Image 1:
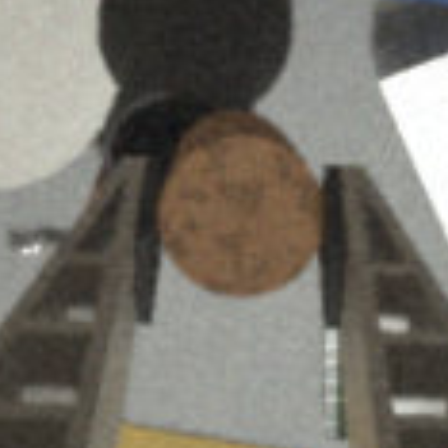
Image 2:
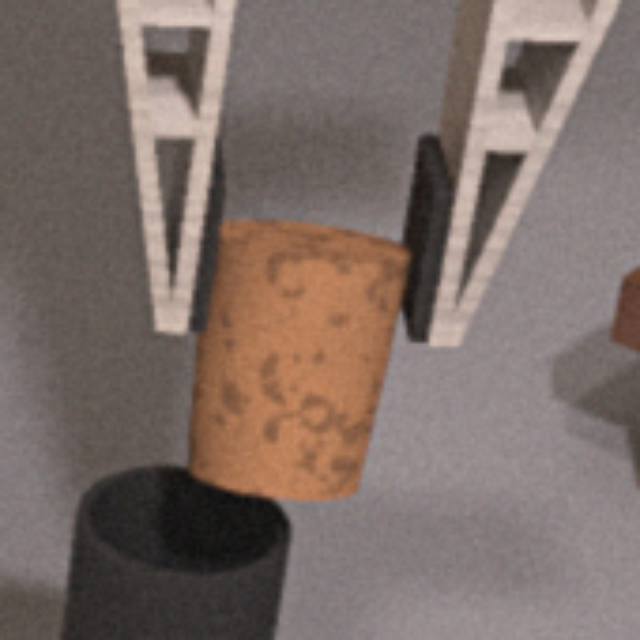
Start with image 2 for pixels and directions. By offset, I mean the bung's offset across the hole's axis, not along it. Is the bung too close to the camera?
No.
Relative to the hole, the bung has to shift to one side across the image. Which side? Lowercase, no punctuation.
left
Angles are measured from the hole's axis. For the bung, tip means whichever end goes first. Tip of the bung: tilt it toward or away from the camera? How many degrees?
Away, 18°
